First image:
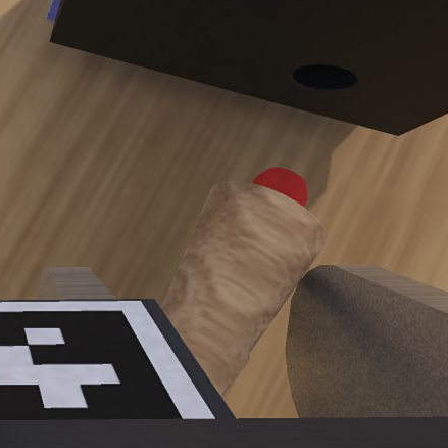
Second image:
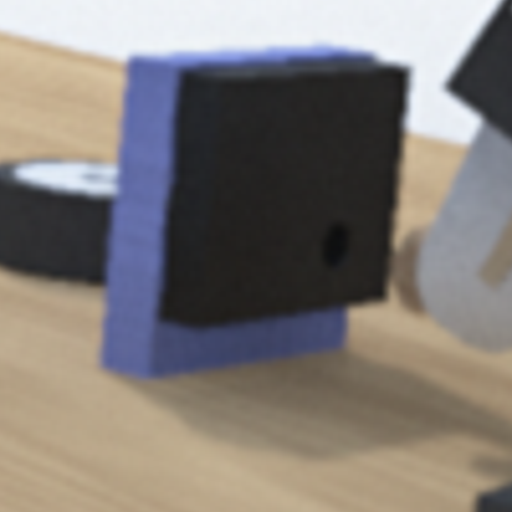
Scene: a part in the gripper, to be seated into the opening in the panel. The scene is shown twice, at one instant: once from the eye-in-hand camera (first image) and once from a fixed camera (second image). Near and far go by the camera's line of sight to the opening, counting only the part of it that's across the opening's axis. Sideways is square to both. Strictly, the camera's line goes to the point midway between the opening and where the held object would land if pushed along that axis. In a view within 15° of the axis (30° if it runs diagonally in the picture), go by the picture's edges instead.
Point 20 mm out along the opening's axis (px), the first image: (292, 256)
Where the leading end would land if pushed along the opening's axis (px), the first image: (304, 75)
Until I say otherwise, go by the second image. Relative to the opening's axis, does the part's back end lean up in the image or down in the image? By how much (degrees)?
1 degree up
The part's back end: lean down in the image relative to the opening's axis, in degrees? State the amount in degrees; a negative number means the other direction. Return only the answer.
-1
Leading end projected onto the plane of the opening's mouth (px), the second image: (328, 249)
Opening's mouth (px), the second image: (337, 245)
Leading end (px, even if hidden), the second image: (404, 265)
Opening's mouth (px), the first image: (323, 78)
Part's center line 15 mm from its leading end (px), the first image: (221, 298)
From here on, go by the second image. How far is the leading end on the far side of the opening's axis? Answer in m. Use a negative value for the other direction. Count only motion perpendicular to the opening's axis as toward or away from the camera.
-0.0017
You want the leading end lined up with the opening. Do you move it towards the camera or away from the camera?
Away
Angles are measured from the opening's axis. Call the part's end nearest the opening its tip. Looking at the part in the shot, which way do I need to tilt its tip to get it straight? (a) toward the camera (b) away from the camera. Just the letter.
a
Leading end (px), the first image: (286, 179)
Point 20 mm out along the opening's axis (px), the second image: (463, 272)
